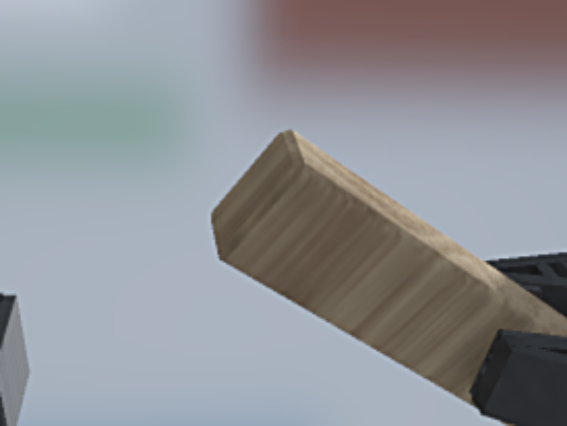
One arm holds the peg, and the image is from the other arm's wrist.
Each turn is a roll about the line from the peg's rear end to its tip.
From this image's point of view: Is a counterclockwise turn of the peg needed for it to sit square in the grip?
yes
